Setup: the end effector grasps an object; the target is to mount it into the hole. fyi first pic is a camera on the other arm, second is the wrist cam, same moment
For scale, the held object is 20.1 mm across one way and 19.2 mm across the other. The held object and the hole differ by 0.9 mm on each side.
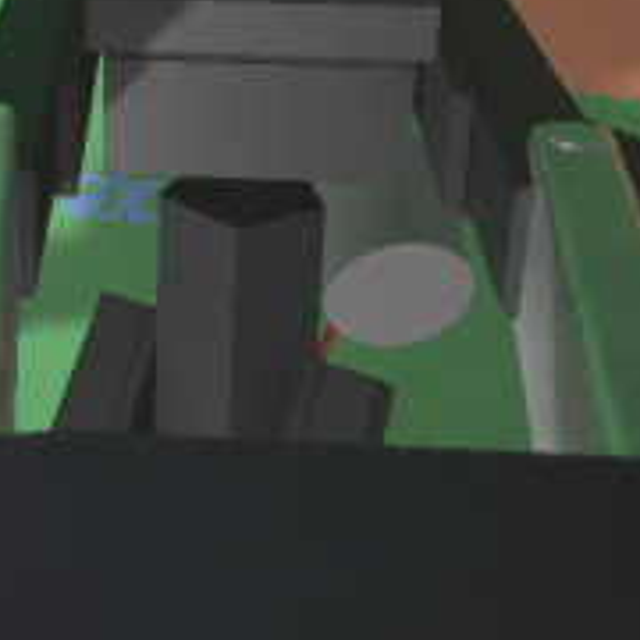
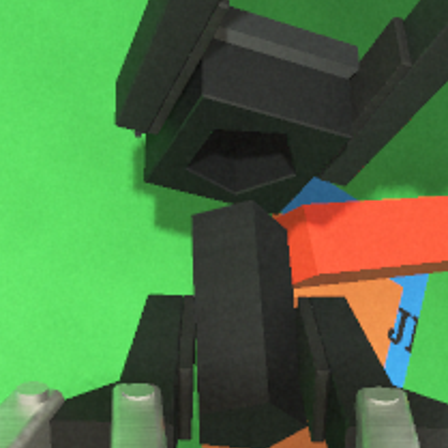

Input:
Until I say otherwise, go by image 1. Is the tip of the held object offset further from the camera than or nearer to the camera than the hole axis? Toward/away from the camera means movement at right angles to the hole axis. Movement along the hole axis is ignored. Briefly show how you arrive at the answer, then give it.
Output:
Image 1: leading end at (243, 188), hole at (248, 108)
Image 2: leading end at (234, 232), hole at (243, 161)
Let g be the gap along the axis, d the offset away from image 1's camera, and s the offset to the right in image 1
s ≈ -0.1 mm
In image 1 it looks 9.8 mm out along the axis: 0.86 g - 0.5 d = 9.8
In image 2 it looks 13.9 mm out along the axis: 0.81 g + 0.53 d + 0.23 s = 13.9
Solving: g = 14.1 mm, d = 4.7 mm
So: Further
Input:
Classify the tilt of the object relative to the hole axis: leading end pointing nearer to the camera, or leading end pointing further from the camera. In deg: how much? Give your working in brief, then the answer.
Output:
Leading end at (243, 188)
30 mm back along its center line: (236, 396)
If it were straight, that would be at (233, 381)
The difference has a component of 16.3 px nearer to the camera
At about 5.09 px/mm, that's 16.3 / 5.09 = 3.2 mm
Its back end leans asin(3.2 / 30) = 6° that way, so its leading end points further from the camera
So: 6° further
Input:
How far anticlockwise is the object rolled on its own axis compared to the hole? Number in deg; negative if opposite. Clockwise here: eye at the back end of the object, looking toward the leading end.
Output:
24
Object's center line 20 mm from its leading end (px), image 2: (240, 317)
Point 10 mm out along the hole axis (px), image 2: (243, 203)
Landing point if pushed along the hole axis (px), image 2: (234, 174)
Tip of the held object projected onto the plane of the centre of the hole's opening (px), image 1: (249, 88)
